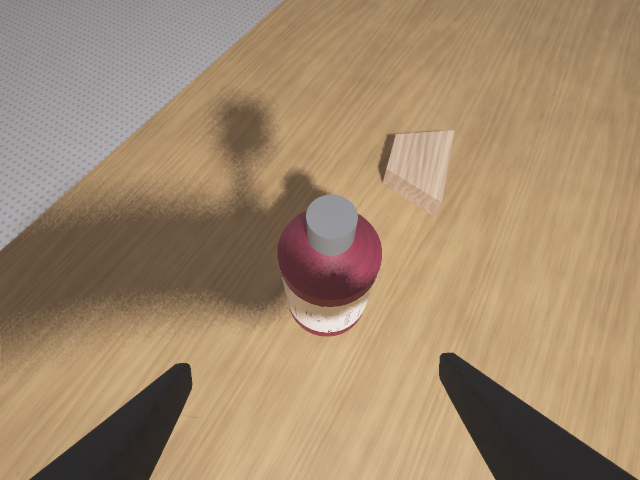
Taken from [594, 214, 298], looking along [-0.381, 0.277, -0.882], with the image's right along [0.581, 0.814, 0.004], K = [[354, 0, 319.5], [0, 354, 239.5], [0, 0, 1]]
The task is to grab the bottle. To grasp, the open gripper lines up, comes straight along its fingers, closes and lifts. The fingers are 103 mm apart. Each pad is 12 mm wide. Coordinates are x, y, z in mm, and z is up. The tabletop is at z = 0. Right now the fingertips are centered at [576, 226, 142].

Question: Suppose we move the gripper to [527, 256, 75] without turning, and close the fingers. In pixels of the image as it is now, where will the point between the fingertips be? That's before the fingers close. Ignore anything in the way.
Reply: [311, 293]

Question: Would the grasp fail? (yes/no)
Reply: yes

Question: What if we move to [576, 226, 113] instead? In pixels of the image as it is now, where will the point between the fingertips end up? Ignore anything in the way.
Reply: [316, 379]

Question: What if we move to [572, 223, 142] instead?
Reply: [304, 364]

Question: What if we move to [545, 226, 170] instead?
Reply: [267, 287]

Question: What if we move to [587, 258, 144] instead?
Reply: [392, 345]
